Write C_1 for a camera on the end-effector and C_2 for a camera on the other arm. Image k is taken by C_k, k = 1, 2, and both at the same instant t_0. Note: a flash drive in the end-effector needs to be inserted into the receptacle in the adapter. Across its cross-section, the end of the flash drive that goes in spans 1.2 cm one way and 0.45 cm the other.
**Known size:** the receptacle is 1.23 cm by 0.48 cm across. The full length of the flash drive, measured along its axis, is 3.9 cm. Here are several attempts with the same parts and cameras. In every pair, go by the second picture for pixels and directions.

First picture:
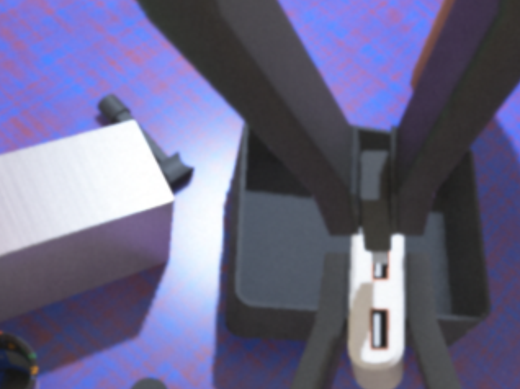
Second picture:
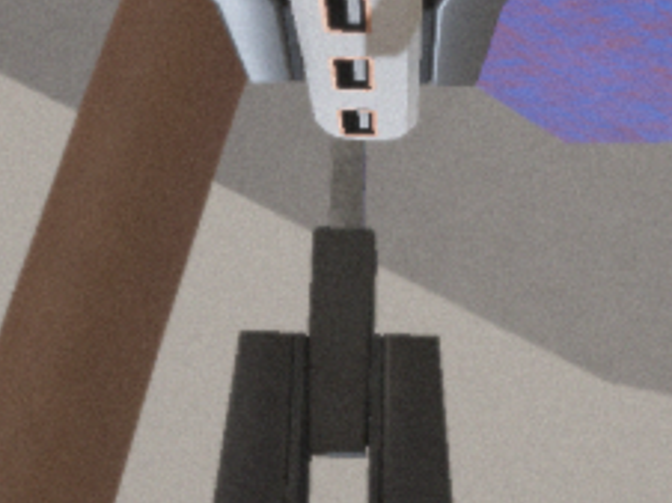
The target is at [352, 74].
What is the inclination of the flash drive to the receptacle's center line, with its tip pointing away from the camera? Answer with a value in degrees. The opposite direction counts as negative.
0.0
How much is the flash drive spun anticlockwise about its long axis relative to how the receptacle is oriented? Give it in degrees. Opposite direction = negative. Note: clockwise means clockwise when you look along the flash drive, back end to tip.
0.0
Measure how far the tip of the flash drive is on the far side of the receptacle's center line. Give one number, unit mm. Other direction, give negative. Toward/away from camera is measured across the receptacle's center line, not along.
0.0
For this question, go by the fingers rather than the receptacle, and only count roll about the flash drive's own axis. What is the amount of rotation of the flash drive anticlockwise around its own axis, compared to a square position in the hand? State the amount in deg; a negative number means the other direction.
0.0

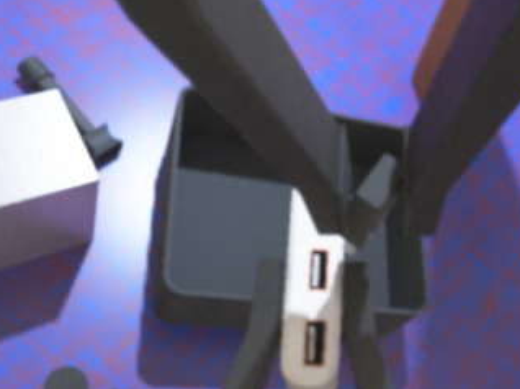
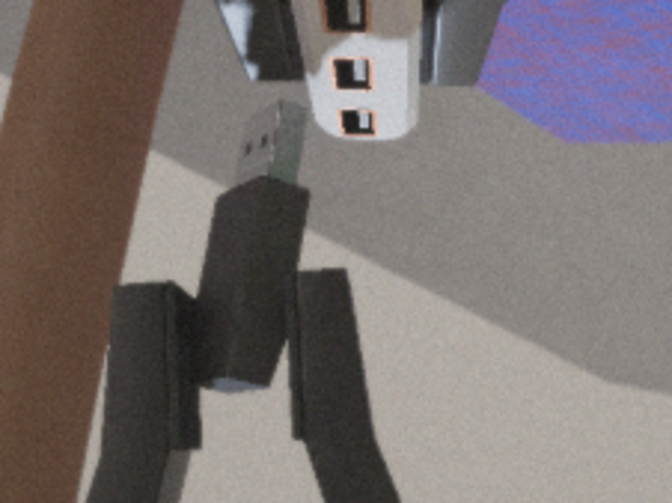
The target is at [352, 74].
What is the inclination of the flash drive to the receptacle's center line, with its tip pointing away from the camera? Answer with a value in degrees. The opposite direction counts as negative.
2.4
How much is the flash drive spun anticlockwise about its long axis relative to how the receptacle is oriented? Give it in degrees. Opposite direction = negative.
-31.6
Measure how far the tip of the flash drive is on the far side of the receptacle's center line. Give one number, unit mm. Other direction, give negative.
10.5
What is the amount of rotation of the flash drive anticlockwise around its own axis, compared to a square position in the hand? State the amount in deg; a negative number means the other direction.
-32.1

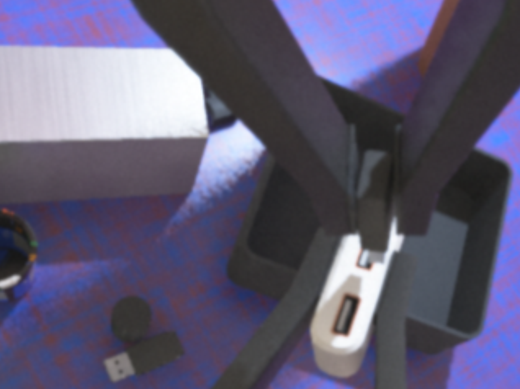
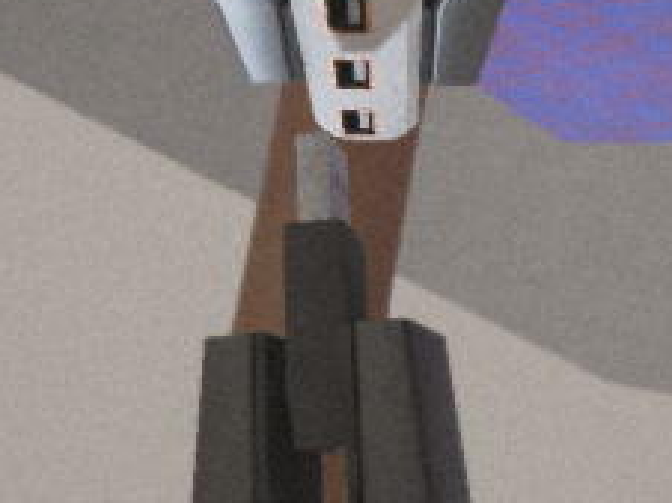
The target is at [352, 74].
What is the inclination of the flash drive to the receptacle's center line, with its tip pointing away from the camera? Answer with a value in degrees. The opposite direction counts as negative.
0.5
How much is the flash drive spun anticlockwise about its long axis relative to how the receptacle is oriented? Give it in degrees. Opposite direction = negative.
7.8
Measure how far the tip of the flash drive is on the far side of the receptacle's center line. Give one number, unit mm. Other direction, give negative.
-1.8
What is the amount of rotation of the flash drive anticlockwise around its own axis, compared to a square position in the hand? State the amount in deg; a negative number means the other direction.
-8.6

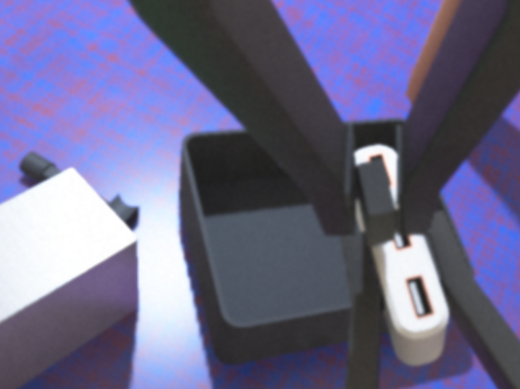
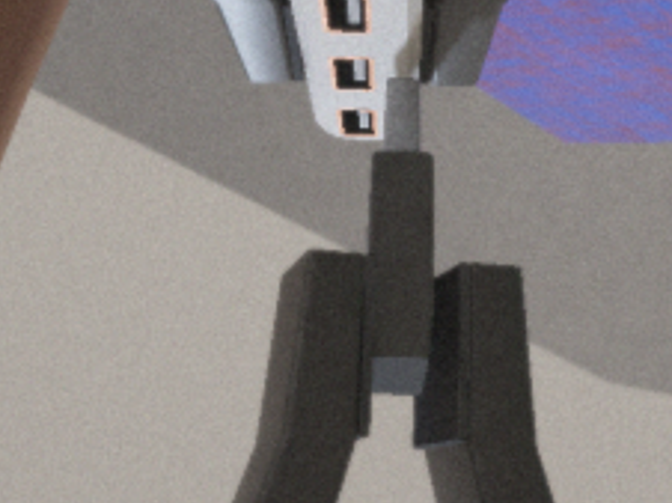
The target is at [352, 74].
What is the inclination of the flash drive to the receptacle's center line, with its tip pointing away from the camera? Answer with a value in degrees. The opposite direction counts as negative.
13.0
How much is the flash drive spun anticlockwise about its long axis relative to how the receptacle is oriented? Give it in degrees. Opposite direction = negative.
-2.8
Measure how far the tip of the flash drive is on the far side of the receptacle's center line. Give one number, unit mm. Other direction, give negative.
1.2
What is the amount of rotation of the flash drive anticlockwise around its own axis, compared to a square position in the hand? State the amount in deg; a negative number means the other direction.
12.7
